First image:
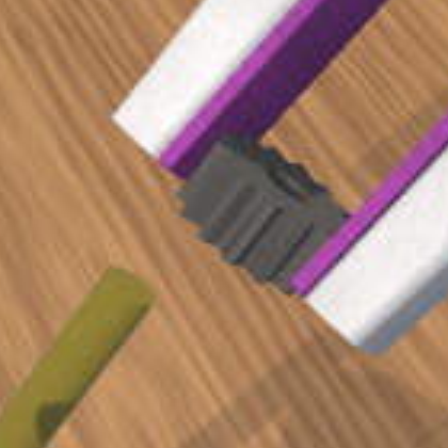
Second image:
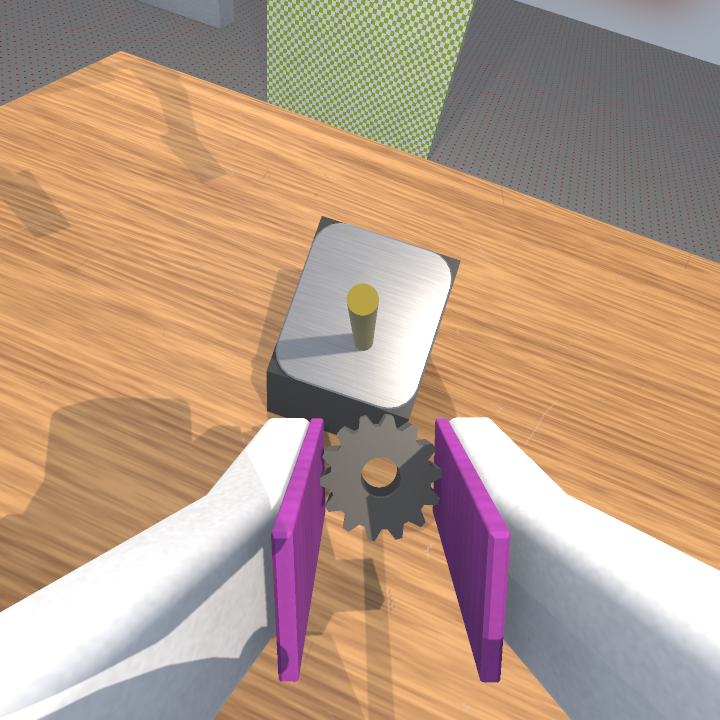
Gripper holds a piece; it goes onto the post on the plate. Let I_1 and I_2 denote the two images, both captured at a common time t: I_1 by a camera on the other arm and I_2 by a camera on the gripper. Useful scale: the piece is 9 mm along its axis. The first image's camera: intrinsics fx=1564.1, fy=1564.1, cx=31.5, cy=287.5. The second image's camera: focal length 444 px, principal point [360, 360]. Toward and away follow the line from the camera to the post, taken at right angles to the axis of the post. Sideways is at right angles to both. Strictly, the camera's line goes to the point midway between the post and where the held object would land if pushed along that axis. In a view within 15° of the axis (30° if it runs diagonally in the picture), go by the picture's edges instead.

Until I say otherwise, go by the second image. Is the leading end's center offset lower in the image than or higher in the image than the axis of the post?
lower
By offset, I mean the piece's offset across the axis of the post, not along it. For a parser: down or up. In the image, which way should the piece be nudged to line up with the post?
up
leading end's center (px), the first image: [245, 240]
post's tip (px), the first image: [130, 285]
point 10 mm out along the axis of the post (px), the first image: [182, 217]
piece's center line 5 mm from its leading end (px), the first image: [268, 211]
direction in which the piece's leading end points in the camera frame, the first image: [-0.52, 0.73, 0.43]
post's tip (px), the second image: [362, 299]
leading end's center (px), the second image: [379, 469]
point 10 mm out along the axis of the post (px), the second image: [362, 286]
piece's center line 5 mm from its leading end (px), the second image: [379, 473]
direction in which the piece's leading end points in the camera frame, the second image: [0.01, 0.09, 1.00]
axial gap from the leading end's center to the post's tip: 0 mm
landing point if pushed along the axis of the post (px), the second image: [379, 468]
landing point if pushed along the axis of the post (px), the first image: [243, 243]
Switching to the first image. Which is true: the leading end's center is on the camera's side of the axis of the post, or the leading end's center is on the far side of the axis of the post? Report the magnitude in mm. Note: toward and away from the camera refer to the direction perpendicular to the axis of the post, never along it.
far side, 33 mm
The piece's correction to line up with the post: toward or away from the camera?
Toward
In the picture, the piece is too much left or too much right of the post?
Too much right
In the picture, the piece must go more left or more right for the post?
More left
